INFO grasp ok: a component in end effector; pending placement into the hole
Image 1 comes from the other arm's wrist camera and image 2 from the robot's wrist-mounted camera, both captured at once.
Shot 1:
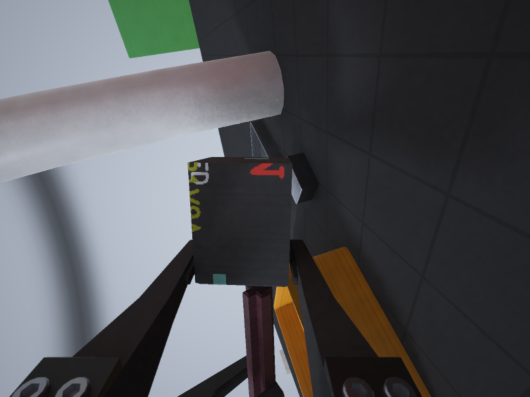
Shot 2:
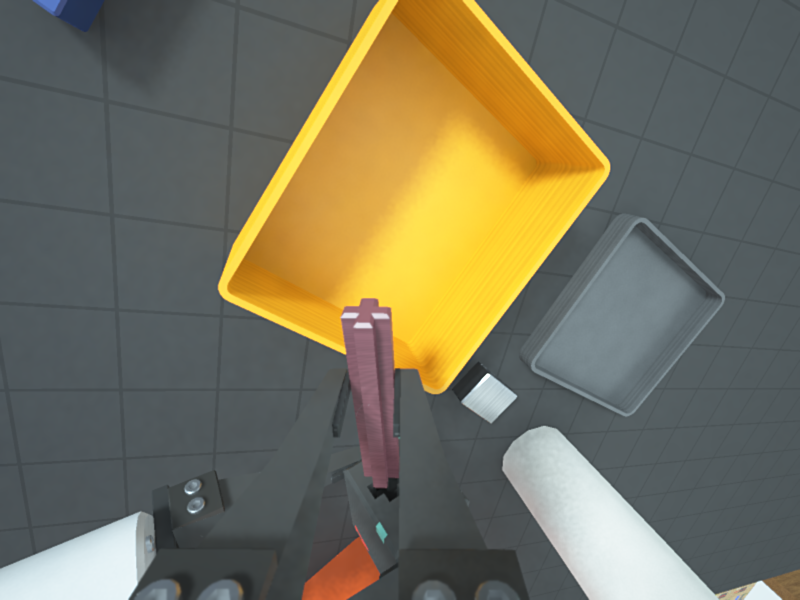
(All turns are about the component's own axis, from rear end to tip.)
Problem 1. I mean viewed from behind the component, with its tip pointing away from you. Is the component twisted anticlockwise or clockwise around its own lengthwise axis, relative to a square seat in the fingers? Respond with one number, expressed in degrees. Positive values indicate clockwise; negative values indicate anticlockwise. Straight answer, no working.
3.7
